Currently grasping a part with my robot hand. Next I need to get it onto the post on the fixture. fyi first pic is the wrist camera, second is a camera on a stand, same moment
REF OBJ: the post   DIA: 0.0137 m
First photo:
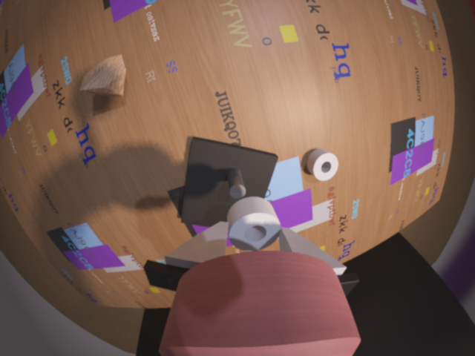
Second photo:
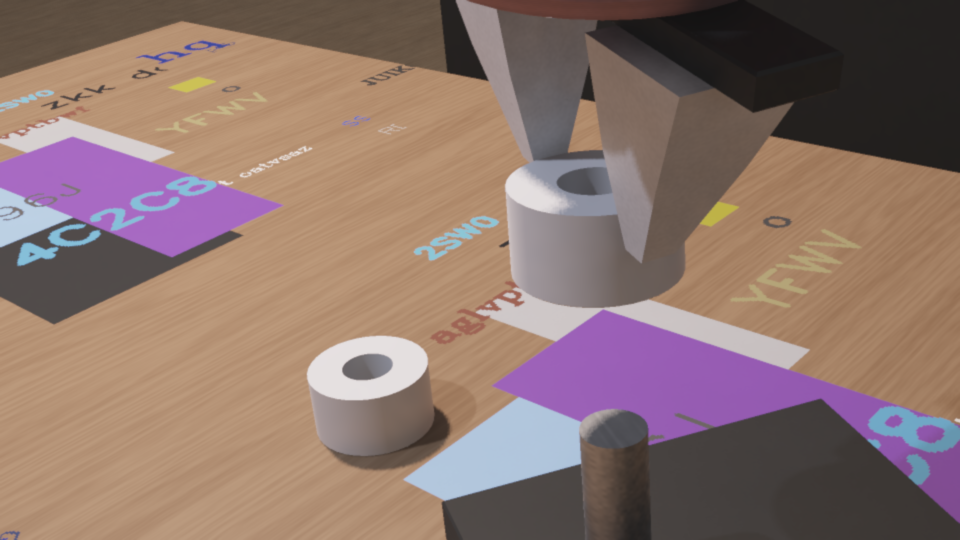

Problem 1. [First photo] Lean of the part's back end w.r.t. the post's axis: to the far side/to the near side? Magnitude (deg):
1.5 deg to the far side
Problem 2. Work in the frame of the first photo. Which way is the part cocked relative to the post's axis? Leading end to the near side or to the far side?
near side
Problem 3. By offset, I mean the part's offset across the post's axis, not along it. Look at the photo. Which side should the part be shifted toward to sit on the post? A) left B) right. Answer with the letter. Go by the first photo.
A
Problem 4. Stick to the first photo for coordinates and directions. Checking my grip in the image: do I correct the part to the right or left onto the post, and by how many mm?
Left, 5.5 mm
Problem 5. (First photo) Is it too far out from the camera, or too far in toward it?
Too far out from the camera, 3.6 mm.
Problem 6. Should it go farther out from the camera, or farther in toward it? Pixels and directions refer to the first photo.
Farther in toward the camera, 3.6 mm.
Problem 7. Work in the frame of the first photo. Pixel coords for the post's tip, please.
[237, 191]
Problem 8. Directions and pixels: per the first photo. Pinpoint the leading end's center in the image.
[250, 216]
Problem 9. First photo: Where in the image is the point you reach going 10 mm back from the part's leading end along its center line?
[253, 225]
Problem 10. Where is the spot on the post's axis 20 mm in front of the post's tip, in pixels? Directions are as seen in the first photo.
[240, 204]
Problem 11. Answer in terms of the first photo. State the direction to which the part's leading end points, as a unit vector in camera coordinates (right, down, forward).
[-0.11, -0.44, 0.89]
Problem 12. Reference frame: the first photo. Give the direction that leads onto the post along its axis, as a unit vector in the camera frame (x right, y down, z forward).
[-0.10, -0.42, 0.90]
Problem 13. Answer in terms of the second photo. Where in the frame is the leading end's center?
[597, 268]
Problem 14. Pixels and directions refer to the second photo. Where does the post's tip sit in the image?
[613, 428]
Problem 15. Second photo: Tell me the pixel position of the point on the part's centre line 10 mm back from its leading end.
[596, 220]
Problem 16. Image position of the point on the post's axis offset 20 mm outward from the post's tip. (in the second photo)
[609, 341]
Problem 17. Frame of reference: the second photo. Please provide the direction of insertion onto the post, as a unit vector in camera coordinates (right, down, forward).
[0.08, 0.89, 0.45]
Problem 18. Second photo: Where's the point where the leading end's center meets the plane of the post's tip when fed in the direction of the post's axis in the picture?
[604, 410]
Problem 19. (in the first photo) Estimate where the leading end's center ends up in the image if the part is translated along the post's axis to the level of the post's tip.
[244, 193]
